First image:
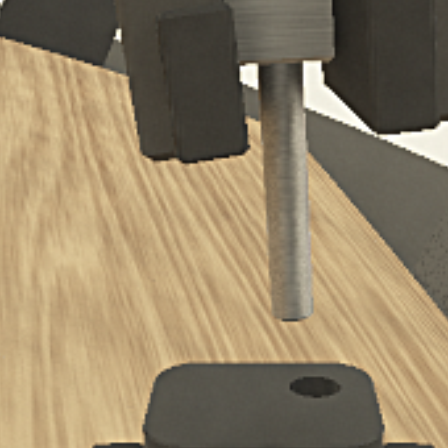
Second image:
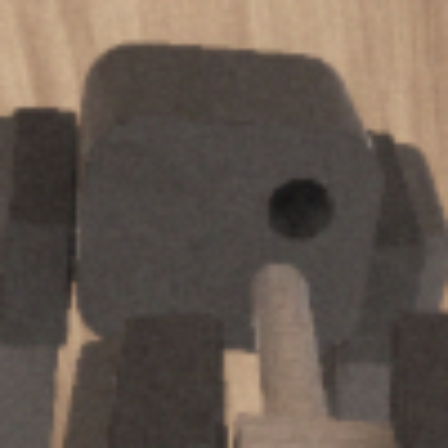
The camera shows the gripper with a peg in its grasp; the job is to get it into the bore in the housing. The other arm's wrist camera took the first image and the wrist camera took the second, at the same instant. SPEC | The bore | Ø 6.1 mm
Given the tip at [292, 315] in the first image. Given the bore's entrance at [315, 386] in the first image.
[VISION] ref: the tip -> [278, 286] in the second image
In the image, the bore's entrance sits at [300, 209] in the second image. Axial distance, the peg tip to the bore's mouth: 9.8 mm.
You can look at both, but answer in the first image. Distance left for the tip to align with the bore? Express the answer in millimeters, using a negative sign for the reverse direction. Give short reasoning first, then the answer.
Tip at [292, 315], bore at [315, 386]
Gap along the axis ≈ 9.8 mm
Pushed straight in, it lands at [291, 396]
Its miss has a component of 23.3 px left
Scale that way ≈ 8.61 px/mm
Offset = 23.3 / 8.61 = 2.7 mm
Final answer: -2.7
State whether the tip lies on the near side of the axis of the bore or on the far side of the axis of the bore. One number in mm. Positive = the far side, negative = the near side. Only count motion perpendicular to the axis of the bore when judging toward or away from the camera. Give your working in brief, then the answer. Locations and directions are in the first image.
The first image: tip at [292, 315], bore at [315, 386]
The second image: tip at [278, 286], bore at [300, 209]
Let g be the gap along the axis, d the offset away from the first image's camera, and s the offset to the right in the first image
s ≈ -2.7 mm
In the first image it looks 7.8 mm out along the axis: 0.91 g + 0.41 d + 0.01 s = 7.8
In the second image it looks 5.5 mm out along the axis: 0.44 g - 0.81 d + 0.4 s = 5.5
Solving: g = 9.9 mm, d = -2.8 mm
Final answer: -2.8
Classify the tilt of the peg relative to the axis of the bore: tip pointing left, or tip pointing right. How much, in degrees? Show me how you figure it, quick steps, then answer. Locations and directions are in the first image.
Tip at [292, 315]
30 mm back along its center line: [278, 42]
If it were straight, that would be at [295, 42]
The difference has a component of 16.9 px left
At about 9.95 px/mm, that's 16.9 / 9.95 = 1.7 mm
Its back end leans asin(1.7 / 30) = 3° that way, so its tip points right
Final answer: 3° right
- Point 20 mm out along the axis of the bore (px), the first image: [318, 220]
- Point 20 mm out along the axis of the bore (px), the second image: [334, 318]
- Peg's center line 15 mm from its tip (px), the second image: [290, 378]
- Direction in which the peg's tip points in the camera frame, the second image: [-0.06, -0.53, 0.85]
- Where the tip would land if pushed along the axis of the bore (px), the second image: [264, 235]
